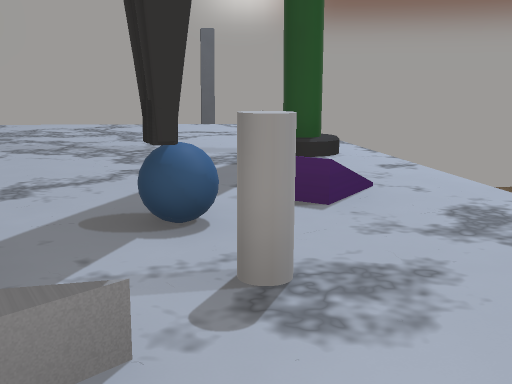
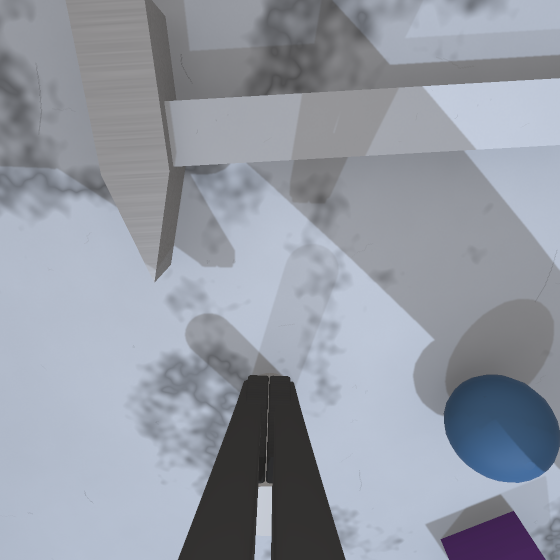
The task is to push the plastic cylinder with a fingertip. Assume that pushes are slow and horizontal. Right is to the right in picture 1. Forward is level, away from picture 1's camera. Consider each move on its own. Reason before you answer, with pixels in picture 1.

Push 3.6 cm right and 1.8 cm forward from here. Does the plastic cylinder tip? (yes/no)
Center of mass: [266, 196]
Path: [160, 143] to [259, 139]
The push is 5.8 cm up, and the edge of the base is 1.2 cm past the center of mass.
Tipping takes table friction over about 0.2, and most tables have more.
Answer: yes

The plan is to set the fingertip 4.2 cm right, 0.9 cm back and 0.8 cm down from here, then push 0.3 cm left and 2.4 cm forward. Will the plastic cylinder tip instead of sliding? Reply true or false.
Center of mass: [266, 196]
Path: [276, 170] to [267, 160]
The push is 4.9 cm up, and the edge of the base is 1.2 cm past the center of mass.
Tipping takes table friction over about 0.2, and most tables have more.
Answer: true
